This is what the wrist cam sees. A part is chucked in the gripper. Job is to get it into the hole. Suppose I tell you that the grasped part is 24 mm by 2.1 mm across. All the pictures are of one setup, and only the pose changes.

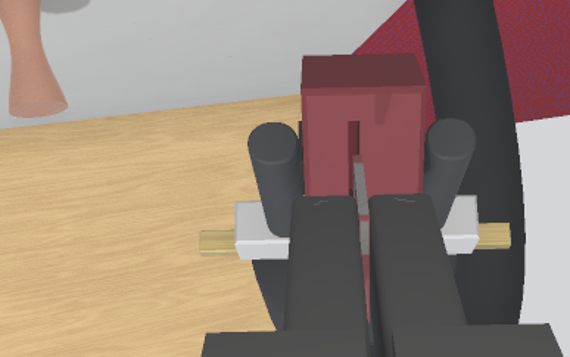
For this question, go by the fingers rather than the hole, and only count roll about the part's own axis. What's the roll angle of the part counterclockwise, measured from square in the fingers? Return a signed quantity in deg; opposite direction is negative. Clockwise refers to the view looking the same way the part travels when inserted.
0
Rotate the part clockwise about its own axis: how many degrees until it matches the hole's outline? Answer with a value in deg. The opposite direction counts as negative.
0
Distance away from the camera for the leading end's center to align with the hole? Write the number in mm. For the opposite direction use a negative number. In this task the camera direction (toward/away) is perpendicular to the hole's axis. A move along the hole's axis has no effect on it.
0.0
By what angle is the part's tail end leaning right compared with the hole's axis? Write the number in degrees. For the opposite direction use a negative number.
0
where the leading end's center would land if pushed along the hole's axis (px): (354, 166)

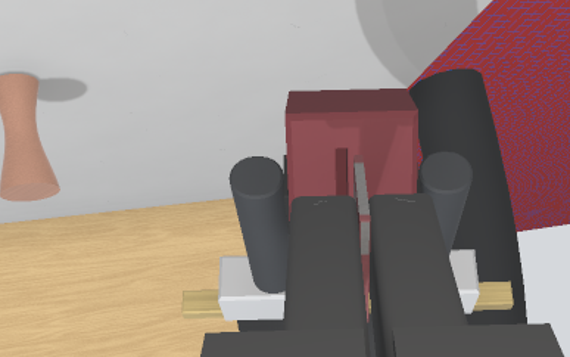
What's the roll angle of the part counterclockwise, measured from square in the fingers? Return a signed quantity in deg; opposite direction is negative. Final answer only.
-1
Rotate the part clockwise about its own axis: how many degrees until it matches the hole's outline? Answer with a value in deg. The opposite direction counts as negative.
-1
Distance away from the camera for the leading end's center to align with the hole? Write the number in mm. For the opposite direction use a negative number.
+0.1
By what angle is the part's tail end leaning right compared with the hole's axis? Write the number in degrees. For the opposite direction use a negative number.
-1
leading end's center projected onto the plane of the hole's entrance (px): (356, 196)
